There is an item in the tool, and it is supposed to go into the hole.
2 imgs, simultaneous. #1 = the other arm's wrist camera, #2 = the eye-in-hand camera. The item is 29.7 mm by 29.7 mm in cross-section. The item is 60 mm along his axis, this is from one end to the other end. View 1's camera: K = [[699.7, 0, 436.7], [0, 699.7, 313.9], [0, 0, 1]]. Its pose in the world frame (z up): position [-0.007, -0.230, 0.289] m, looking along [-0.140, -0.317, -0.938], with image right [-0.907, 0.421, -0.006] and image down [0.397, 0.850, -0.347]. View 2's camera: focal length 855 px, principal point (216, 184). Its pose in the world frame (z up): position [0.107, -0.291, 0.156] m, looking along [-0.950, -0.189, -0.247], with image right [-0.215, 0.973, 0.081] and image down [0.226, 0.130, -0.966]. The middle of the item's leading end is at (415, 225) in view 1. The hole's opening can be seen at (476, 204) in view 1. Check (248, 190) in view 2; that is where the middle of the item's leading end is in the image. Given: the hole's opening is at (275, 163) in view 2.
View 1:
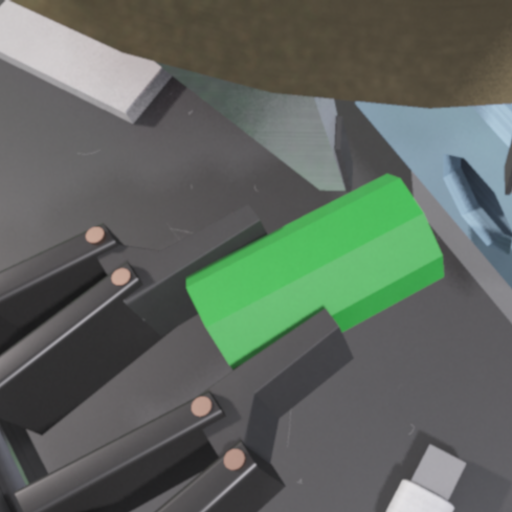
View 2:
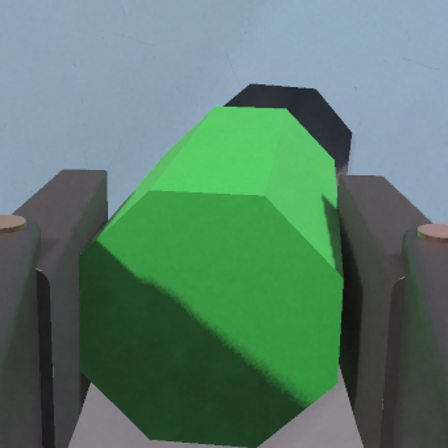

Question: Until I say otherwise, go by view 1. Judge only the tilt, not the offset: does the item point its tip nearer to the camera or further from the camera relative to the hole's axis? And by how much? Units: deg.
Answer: Nearer, 2°
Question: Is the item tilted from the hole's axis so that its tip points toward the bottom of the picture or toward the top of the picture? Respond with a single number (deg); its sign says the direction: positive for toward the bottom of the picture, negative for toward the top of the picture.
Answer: 6
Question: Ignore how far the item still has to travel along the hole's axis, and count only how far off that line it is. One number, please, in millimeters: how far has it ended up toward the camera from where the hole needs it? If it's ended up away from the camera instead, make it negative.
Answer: -3.6 mm
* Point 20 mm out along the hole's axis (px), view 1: (417, 244)
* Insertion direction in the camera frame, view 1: [0.80, -0.56, 0.20]
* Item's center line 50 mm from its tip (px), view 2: (214, 291)
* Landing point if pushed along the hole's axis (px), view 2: (246, 168)
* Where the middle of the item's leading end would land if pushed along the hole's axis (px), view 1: (464, 193)
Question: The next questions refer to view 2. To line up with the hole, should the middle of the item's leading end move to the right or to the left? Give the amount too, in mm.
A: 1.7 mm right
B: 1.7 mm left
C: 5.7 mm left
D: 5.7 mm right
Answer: D
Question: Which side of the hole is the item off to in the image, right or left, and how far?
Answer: Left, 5.7 mm
